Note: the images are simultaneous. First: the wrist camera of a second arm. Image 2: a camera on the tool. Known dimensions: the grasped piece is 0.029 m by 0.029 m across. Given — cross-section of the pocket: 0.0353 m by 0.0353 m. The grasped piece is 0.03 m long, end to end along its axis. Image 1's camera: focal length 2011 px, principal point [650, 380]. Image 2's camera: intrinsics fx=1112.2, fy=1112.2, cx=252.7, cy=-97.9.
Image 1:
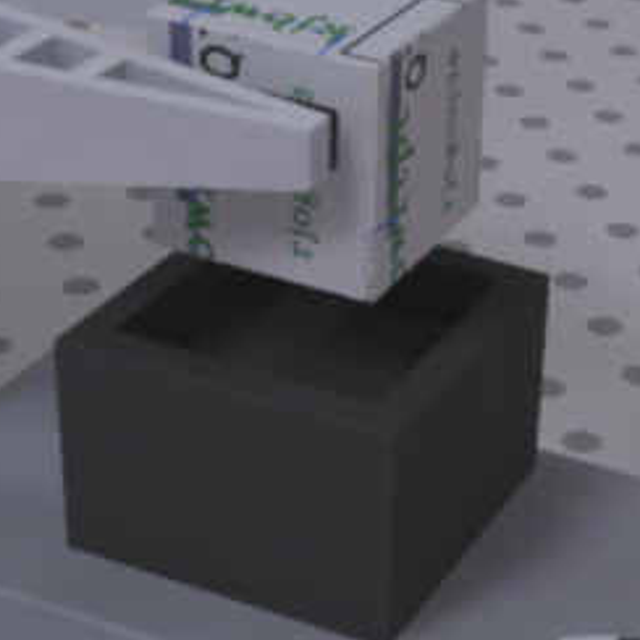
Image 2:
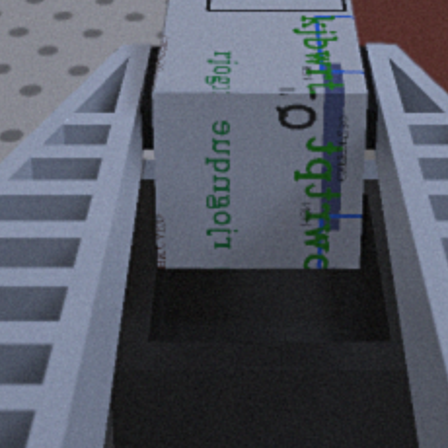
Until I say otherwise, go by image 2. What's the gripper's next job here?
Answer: It's lined up and straight, so slide it straight in.
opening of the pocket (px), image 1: [314, 303]
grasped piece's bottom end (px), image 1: [321, 226]
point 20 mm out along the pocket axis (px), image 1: [315, 158]
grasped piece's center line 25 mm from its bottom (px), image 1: [323, 36]
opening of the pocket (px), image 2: [268, 261]
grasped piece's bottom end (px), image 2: [258, 208]
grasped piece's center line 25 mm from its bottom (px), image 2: [259, 67]
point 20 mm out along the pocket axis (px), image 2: [268, 155]
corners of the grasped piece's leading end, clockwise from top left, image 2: [174, 156], [341, 157], [356, 268], [161, 268]
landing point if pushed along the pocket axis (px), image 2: [258, 261]
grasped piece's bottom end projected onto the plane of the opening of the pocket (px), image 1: [321, 298]
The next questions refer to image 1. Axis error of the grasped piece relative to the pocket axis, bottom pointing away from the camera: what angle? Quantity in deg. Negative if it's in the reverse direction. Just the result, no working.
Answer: 0
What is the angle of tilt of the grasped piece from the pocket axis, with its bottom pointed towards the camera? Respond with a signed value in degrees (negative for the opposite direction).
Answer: 0
